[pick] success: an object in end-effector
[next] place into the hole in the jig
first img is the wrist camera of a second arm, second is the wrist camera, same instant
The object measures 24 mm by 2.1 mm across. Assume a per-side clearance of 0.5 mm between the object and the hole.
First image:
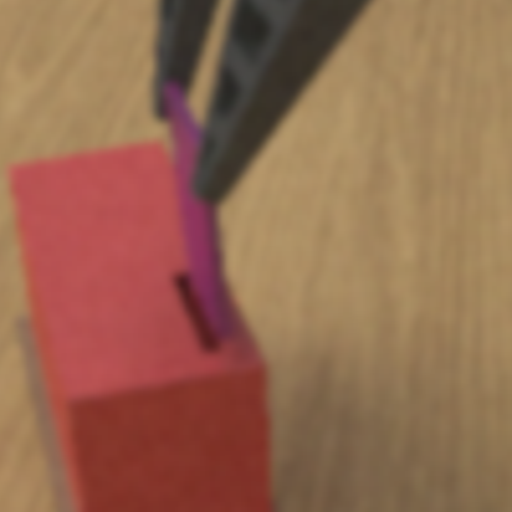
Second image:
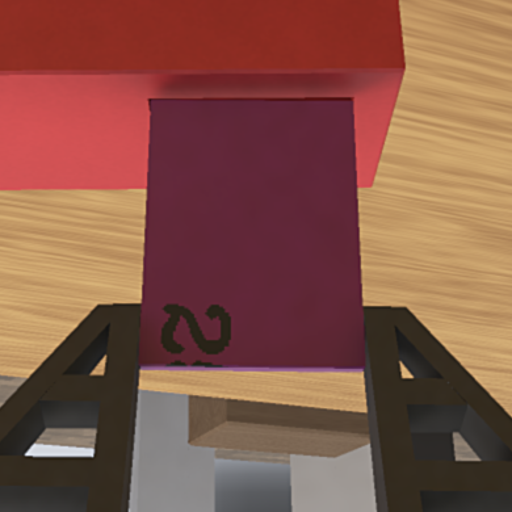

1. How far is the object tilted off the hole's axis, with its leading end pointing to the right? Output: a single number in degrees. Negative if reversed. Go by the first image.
+3
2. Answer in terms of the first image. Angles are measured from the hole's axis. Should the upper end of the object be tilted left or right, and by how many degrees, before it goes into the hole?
Right, 3 degrees
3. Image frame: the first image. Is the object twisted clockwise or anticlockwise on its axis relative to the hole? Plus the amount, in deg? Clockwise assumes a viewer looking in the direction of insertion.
0°
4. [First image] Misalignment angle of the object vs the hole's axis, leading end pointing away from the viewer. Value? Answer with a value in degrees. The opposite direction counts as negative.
0
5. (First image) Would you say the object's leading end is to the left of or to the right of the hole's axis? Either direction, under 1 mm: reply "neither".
right
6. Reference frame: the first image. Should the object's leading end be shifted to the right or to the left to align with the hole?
left
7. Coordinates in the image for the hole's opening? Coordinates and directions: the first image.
[195, 311]
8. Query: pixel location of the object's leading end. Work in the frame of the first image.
[209, 302]
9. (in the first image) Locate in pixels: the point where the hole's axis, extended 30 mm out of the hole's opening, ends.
[184, 136]
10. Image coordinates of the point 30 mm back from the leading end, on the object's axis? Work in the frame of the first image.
[188, 127]
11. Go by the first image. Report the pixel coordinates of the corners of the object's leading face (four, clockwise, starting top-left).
[187, 268], [199, 265], [234, 339], [220, 342]
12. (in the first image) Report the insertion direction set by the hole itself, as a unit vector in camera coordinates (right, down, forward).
[0.11, 0.77, 0.63]
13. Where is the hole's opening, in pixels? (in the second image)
[250, 104]
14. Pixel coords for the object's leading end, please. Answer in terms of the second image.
[251, 103]
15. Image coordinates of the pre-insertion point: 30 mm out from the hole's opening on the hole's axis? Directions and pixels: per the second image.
[255, 342]
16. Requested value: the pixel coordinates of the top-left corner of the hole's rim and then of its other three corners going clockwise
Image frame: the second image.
[147, 98], [354, 97], [351, 110], [149, 111]
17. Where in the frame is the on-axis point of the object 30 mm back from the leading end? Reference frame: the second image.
[251, 351]
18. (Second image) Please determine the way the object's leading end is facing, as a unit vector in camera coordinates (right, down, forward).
[0.01, -0.91, 0.41]
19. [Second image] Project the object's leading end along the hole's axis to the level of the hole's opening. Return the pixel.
[251, 94]
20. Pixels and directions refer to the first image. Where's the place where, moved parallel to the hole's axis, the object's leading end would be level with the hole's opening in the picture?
[210, 309]
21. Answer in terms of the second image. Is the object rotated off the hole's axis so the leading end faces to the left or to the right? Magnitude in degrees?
right, 1°
